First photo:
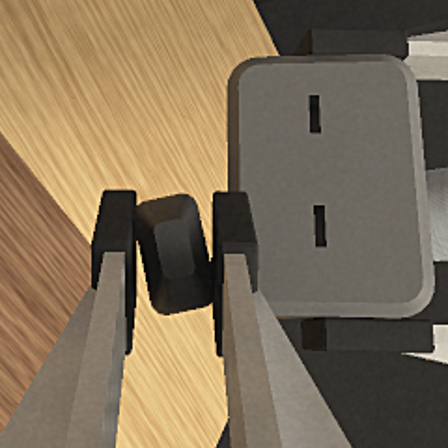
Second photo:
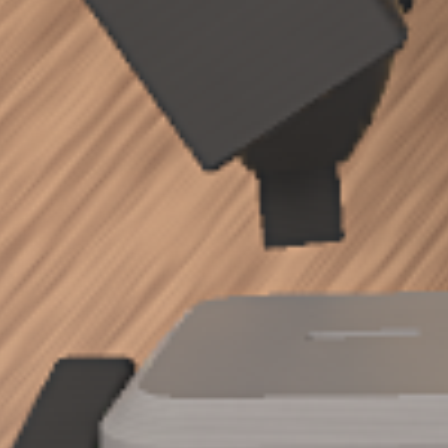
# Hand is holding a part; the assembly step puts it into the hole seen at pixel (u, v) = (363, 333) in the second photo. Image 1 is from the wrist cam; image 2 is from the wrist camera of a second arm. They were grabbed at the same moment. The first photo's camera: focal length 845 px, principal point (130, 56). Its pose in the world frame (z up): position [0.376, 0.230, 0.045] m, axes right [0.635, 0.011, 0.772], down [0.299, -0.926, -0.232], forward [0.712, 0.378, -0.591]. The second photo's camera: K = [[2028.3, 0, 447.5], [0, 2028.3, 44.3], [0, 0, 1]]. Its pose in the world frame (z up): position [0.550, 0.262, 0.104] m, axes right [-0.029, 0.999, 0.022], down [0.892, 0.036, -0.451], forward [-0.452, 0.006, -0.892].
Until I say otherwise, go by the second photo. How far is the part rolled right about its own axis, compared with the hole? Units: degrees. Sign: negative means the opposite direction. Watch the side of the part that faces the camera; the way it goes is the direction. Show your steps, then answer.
Across its tip, its midline runs from (263, 248) to (343, 239)
Matched to the hole, that would run from (263, 246) to (344, 241)
So it's rolled about 13° right
So: 13
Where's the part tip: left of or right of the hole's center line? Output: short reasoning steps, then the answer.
Tip at (303, 243), hole at (363, 333)
Gap along the axis ≈ 1.6 mm
Pushed straight in, it lands at (304, 264)
Its miss has a component of 57.2 px left
Scale that way ≈ 14.18 px/mm
Offset = 57.2 / 14.18 = 4.0 mm
So: left
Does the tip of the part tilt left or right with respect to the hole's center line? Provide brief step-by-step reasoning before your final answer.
Tip at (303, 243)
10 mm back along its center line: (292, 116)
If it were straight, that would be at (300, 114)
The difference has a component of 7.3 px left
At about 13.18 px/mm, that's 7.3 / 13.18 = 0.6 mm
Its rear end leans asin(0.6 / 10) = 3° that way, so its tip points right
So: right
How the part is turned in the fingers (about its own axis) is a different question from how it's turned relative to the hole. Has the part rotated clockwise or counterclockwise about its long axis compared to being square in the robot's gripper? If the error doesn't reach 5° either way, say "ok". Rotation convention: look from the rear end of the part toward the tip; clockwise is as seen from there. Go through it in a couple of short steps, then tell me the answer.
Across its tip, its midline runs from (263, 248) to (343, 239)
Square in the fingers, that would run from (263, 246) to (344, 241)
So it's rolled about 13° counterclockwise
So: counterclockwise
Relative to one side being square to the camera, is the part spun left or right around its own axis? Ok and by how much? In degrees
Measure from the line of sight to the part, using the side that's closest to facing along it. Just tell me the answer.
7° right
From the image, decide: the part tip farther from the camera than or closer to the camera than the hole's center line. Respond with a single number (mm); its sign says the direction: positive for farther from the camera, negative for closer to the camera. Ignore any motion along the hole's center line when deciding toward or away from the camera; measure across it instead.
25.1
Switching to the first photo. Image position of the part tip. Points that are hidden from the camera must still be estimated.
(174, 259)
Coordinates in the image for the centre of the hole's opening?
(320, 225)
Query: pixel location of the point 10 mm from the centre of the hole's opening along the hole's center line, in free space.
(324, 217)
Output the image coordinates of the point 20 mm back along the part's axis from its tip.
(174, 253)
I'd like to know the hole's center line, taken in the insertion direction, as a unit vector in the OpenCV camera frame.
[0.14, 0.32, 0.94]
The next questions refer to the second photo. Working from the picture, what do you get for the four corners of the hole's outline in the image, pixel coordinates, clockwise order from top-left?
(310, 331), (418, 329), (418, 335), (307, 337)
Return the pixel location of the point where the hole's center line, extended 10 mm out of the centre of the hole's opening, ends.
(359, 180)
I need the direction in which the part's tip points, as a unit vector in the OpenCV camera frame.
[0.07, 0.98, 0.17]
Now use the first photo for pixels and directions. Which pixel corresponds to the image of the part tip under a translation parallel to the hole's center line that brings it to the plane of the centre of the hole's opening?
(175, 260)
